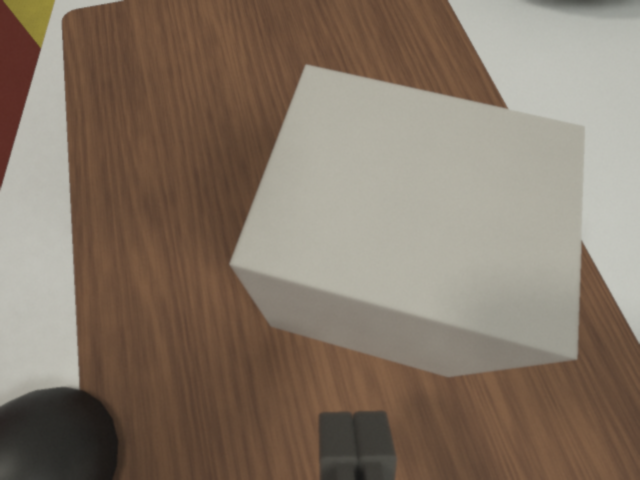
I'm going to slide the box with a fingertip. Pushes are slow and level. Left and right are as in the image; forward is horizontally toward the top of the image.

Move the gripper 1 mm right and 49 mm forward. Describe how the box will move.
It slides, and turns clockwise by about 10° (seen from above).
